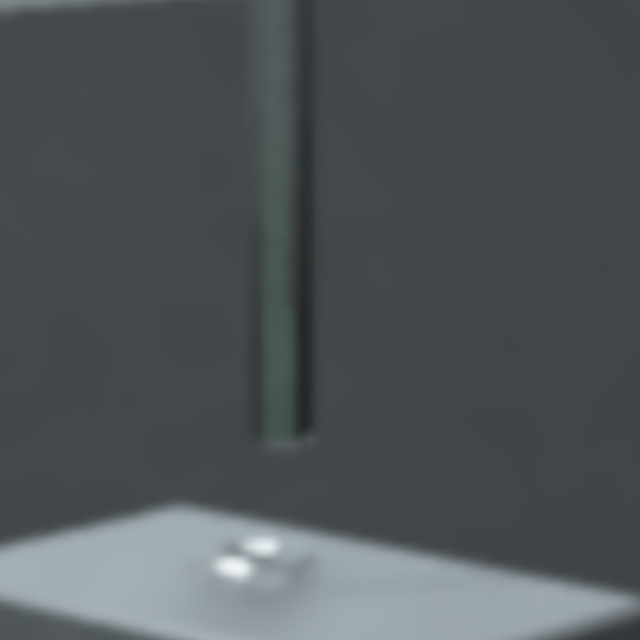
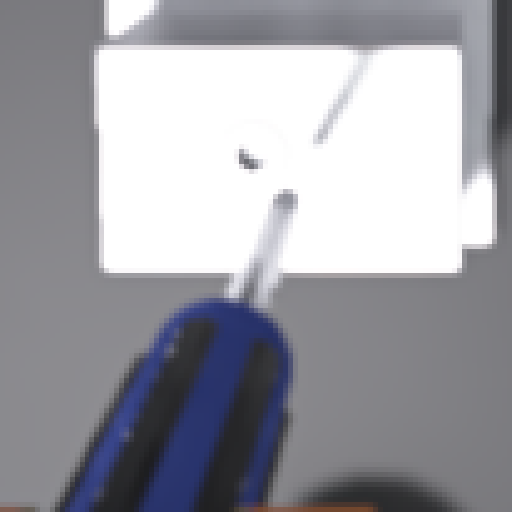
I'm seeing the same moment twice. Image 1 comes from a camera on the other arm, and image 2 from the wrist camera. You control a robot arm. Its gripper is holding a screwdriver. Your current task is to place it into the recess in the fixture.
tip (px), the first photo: (282, 439)
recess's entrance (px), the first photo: (253, 551)
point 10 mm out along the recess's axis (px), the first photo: (257, 415)
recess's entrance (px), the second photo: (252, 156)
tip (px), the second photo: (287, 200)
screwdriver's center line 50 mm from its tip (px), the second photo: (231, 342)
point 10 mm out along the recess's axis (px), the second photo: (243, 174)
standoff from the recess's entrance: 0.010 m
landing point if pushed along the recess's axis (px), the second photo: (295, 183)
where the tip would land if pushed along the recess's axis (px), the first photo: (278, 571)

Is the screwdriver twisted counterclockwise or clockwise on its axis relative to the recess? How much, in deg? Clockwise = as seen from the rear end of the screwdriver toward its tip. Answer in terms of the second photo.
Unclear from this view: somewhere between 23° clockwise and 12° counterclockwise. I'd look again from closer, or from another side.

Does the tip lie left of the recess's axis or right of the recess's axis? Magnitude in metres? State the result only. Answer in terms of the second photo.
right, 0.005 m

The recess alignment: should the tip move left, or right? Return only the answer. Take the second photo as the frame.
left

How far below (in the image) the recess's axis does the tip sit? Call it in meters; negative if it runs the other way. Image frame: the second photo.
+0.003

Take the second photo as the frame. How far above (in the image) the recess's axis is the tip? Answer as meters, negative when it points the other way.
-0.003

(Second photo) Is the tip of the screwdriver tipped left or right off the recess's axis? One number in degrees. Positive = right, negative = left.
+1

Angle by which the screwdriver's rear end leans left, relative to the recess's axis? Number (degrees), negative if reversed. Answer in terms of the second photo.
+1

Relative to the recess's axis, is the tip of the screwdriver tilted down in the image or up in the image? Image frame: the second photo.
up

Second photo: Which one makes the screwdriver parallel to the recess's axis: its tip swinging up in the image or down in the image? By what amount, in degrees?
down, 2°

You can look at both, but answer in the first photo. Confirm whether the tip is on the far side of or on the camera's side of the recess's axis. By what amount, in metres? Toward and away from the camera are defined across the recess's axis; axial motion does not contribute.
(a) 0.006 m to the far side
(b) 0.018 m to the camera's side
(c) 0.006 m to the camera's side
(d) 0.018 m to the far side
c
